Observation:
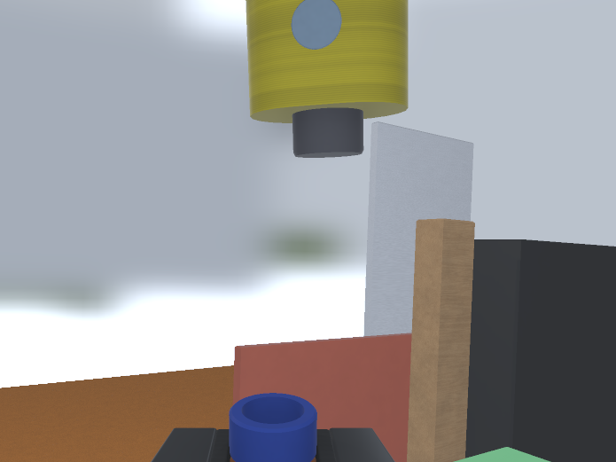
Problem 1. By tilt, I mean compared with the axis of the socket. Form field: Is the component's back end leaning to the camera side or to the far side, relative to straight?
The back end leans 3° to the far side.
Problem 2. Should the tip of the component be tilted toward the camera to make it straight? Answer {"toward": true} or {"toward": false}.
{"toward": false}
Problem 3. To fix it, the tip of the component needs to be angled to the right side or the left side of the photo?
It needs to be angled to the left side.
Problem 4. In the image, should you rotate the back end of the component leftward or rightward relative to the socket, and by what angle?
Rightward, 2°
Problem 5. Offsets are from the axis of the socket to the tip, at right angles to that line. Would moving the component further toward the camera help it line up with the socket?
No
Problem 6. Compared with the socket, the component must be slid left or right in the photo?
Left
